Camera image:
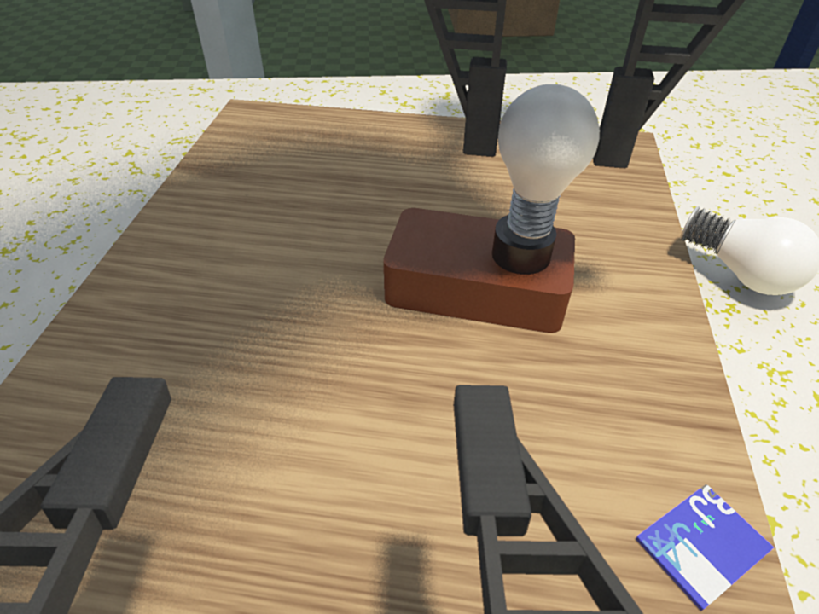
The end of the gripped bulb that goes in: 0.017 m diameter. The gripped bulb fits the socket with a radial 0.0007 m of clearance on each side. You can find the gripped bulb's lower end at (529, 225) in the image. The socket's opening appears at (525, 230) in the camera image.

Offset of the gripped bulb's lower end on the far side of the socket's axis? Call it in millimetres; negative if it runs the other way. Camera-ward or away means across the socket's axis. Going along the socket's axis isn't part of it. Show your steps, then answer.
Lower end at (529, 225), socket at (525, 230)
Gap along the axis ≈ 6.2 mm
Pushed straight in, it lands at (527, 238)
Its miss has a component of 7.8 px towards the camera
Scale that way ≈ 1.58 px/mm
Offset = 7.8 / 1.58 = 4.9 mm
So: -4.9
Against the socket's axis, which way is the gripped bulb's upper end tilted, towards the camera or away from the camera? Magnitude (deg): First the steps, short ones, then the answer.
Lower end at (529, 225)
50 mm back along its center line: (555, 98)
If it were straight, that would be at (554, 97)
The difference has a component of 0.9 px towards the camera
At about 1.42 px/mm, that's 0.9 / 1.42 = 0.6 mm
Its upper end leans asin(0.6 / 50) = 1° that way, so its lower end points away from the camera
So: Towards, 1°
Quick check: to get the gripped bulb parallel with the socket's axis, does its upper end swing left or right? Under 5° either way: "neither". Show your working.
Lower end at (529, 225)
50 mm back along its center line: (555, 98)
If it were straight, that would be at (554, 97)
The difference has a component of 1.3 px right
At about 3.25 px/mm, that's 1.3 / 3.25 = 0.4 mm
Its upper end leans asin(0.4 / 50) = 0° that way
So: neither
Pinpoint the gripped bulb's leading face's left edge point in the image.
(509, 222)
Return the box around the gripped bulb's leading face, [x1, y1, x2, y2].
[509, 213, 550, 238]
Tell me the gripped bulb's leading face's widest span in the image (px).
42 px
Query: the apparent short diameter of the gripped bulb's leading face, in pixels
25 px
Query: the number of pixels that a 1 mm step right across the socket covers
2.6
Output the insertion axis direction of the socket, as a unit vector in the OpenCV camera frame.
[-0.01, 0.71, 0.71]
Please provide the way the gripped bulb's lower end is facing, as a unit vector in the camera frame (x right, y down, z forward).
[-0.01, 0.70, 0.72]
